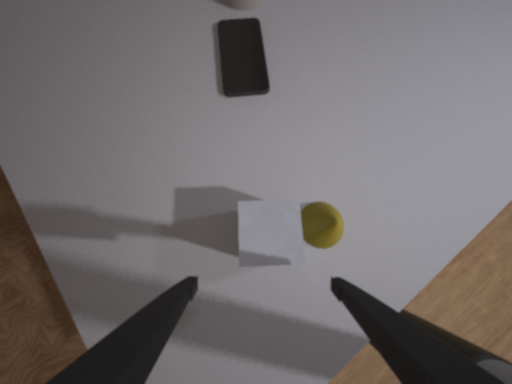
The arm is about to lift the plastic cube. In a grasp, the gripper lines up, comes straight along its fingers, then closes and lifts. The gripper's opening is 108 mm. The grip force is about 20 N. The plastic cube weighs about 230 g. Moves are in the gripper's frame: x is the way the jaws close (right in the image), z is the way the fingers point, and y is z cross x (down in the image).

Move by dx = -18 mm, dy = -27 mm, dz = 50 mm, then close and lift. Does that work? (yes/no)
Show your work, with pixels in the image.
Open fingertips: (195, 232) and (295, 233)
Their height above the table: 46 mm
Way in: a finger hits the plastic cube at (299, 244).
Answer: no

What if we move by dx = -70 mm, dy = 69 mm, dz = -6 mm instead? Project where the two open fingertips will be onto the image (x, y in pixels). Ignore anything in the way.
(106, 372) and (244, 372)

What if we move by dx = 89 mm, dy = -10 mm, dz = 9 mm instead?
(305, 266) and (428, 266)
